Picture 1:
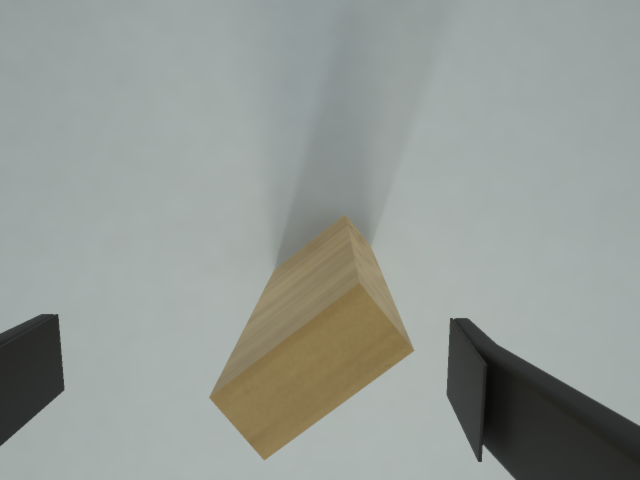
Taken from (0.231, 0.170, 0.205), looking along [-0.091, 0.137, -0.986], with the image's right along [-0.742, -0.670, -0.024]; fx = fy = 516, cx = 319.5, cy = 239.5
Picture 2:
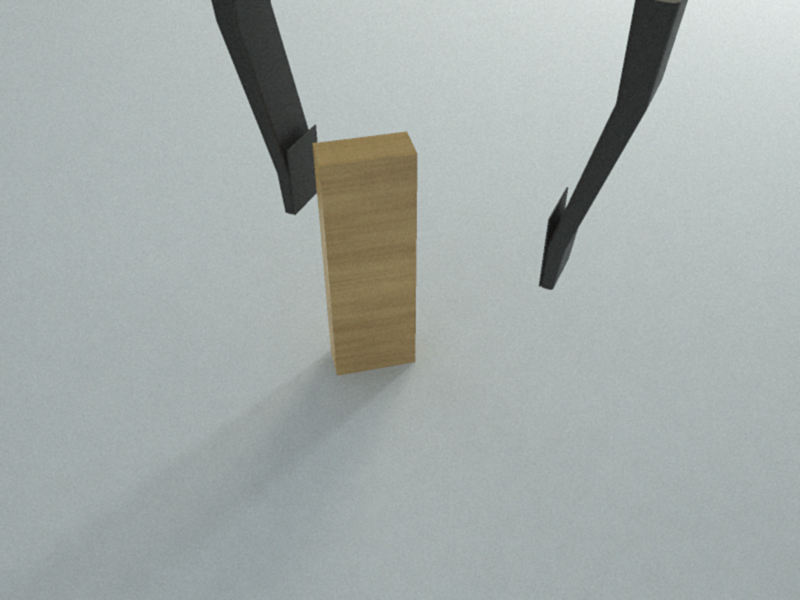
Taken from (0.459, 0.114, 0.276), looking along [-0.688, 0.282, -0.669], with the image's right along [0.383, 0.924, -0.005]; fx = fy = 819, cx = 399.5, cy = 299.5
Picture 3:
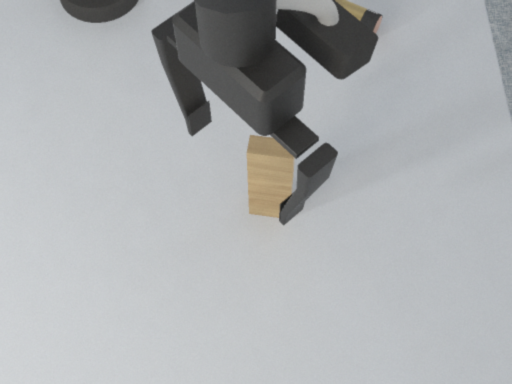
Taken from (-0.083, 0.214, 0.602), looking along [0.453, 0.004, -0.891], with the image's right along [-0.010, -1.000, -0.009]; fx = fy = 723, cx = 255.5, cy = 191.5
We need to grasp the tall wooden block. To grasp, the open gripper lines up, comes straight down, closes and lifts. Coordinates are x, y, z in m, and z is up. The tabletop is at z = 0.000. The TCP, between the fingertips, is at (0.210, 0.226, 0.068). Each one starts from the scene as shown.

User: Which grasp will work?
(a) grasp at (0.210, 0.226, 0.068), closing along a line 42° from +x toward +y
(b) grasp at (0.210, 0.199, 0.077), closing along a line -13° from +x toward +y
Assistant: (b)
